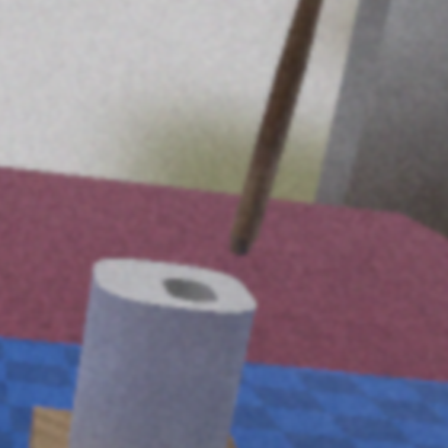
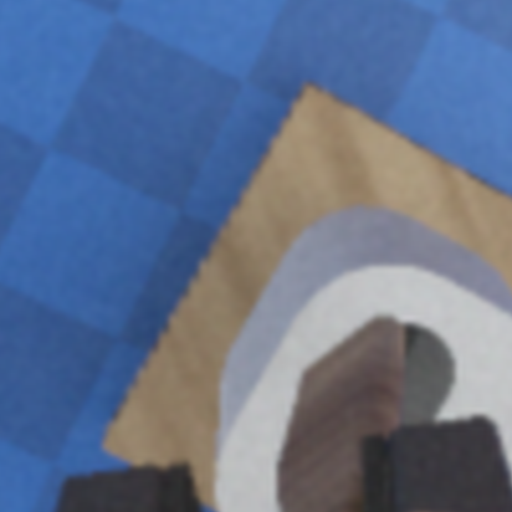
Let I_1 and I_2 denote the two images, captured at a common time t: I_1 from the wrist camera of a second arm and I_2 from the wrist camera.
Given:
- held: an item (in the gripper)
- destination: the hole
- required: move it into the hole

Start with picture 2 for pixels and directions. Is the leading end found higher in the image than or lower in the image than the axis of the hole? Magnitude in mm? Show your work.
Leading end at [354, 351], hole at [387, 403]
Gap along the axis ≈ 10.5 mm
Pushed straight in, it lands at [349, 329]
Its miss has a component of 74.2 px up in the image
Scale that way ≈ 8.67 px/mm
Offset = 74.2 / 8.67 = 8.6 mm
=> 8.6 mm higher
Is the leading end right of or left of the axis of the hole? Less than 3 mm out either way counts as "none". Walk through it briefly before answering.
Leading end at [354, 351], hole at [387, 403]
Gap along the axis ≈ 10.5 mm
Pushed straight in, it lands at [349, 329]
Its miss has a component of 39.0 px left
Scale that way ≈ 8.83 px/mm
Offset = 39.0 / 8.83 = 4.4 mm
=> Left
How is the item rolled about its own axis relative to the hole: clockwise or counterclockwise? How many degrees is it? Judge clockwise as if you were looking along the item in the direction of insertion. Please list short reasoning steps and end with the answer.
Across its leading end, its midline runs from [346, 341] to [361, 360]
Matched to the hole, that would run from [343, 344] to [365, 357]
So it's rolled about 22° clockwise
=> 22 degrees clockwise
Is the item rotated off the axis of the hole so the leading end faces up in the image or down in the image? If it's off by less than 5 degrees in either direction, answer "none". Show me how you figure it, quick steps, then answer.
Leading end at [354, 351]
50 mm back along its center line: [333, 478]
If it were straight, that would be at [387, 489]
The difference has a component of 10.9 px up in the image
At about 11.89 px/mm, that's 10.9 / 11.89 = 0.9 mm
Its back end leans asin(0.9 / 50) = 1° that way, so its leading end points down in the image
=> none
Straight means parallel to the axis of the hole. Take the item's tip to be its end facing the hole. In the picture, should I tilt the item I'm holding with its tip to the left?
Yes
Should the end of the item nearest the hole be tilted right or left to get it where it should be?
left
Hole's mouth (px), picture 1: [189, 290]
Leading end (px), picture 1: [239, 253]
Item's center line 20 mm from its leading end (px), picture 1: [266, 157]
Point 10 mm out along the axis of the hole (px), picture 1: [198, 245]
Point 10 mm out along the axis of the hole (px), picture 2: [394, 427]
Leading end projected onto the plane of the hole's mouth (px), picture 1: [229, 301]
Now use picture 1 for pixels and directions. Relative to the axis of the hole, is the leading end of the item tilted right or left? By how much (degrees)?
5 degrees left
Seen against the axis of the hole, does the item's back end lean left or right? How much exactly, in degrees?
5 degrees right
